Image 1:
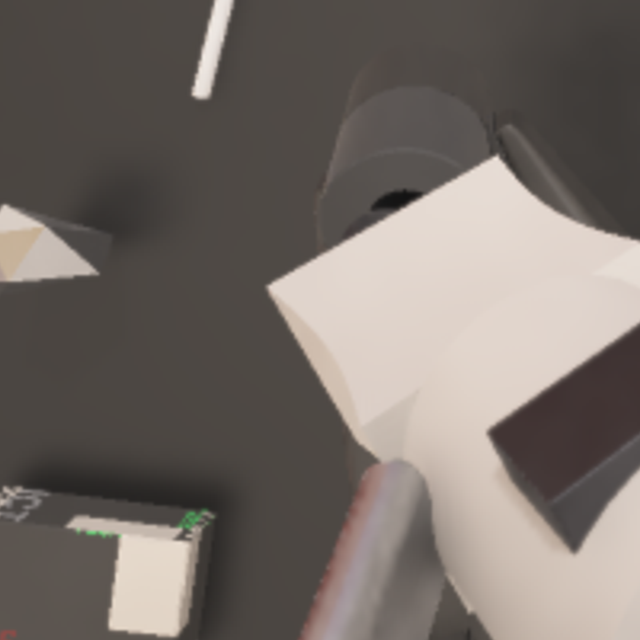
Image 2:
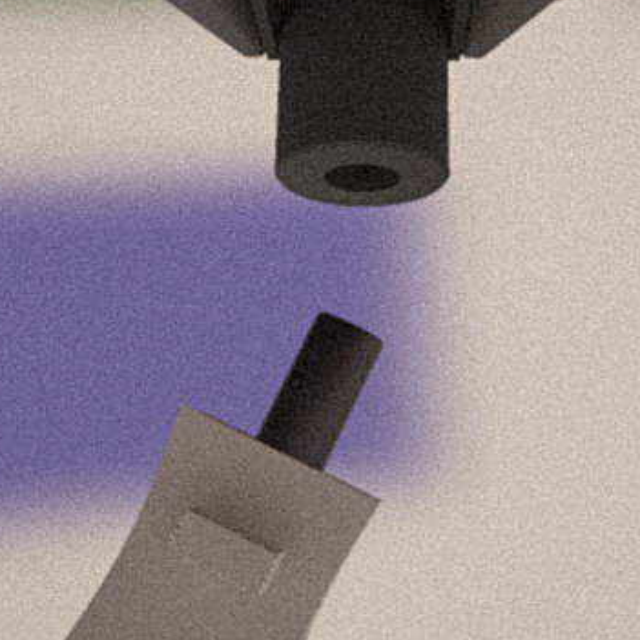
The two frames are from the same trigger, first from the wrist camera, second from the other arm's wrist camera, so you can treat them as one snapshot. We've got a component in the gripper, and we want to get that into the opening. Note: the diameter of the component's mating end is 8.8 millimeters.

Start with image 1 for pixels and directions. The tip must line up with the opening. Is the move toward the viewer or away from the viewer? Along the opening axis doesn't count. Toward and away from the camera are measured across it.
Away
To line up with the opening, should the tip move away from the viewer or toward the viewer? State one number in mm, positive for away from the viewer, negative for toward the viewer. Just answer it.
+7
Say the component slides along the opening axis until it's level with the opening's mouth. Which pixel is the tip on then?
(391, 173)
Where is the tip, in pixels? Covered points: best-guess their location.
(378, 246)
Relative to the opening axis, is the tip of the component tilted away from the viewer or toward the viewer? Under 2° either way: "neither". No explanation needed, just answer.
Away
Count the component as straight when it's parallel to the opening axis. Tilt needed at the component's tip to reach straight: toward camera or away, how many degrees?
Toward, 18°
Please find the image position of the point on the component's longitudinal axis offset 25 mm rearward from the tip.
(459, 326)
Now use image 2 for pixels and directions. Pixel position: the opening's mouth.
(362, 178)
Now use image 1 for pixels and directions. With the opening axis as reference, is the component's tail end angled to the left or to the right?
Right
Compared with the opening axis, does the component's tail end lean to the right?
Yes
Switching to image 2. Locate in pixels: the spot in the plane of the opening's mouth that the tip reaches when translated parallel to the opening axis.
(353, 199)
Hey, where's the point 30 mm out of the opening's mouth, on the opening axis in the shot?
(359, 438)
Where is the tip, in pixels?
(351, 327)
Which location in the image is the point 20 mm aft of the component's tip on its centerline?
(274, 484)
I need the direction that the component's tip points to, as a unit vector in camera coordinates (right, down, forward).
[0.43, -0.88, 0.21]
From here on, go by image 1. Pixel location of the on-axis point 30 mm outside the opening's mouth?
(382, 379)
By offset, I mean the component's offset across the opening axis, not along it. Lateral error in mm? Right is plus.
-2 mm
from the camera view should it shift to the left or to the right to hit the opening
to the right
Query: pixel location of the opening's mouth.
(405, 220)
